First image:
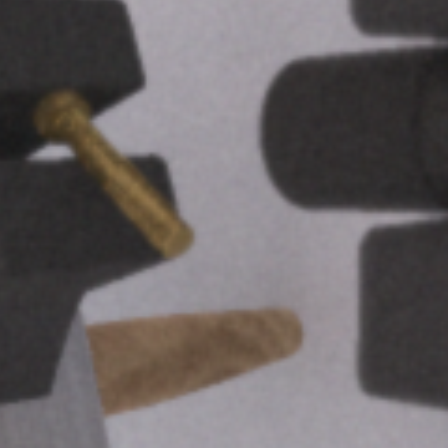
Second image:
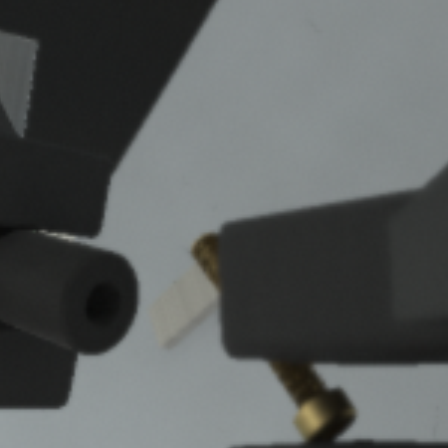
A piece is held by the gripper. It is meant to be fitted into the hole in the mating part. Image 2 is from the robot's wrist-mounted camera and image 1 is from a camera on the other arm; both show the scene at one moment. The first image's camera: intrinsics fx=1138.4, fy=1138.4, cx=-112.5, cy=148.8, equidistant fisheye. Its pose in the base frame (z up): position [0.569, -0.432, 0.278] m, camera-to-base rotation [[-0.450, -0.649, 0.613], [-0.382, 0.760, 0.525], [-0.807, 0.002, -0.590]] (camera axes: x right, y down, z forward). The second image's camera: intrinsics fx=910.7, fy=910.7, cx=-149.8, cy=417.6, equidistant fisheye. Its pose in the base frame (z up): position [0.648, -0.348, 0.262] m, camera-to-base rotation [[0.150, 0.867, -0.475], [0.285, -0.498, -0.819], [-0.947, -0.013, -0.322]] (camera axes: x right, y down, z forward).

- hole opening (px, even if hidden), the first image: (307, 133)
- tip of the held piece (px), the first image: (180, 244)
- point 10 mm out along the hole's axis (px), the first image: (208, 137)
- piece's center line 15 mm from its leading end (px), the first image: (82, 137)
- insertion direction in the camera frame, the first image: [0.45, -0.02, -0.89]
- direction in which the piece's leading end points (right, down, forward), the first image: [0.38, 0.54, -0.75]
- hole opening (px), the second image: (103, 304)
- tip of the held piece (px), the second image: (204, 243)
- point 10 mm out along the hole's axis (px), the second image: (178, 330)
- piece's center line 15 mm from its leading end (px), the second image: (302, 382)
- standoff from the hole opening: 12 mm
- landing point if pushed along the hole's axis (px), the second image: (108, 220)
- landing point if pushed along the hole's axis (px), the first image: (297, 252)
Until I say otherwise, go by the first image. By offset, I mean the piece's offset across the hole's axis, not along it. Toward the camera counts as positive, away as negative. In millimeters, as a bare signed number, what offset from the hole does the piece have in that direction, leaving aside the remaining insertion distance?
1
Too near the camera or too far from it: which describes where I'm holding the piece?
Too near the camera.
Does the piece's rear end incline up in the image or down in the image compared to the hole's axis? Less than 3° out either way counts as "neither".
up
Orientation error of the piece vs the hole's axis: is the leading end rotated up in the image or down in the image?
down
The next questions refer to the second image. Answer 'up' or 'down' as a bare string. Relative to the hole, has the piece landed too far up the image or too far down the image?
up
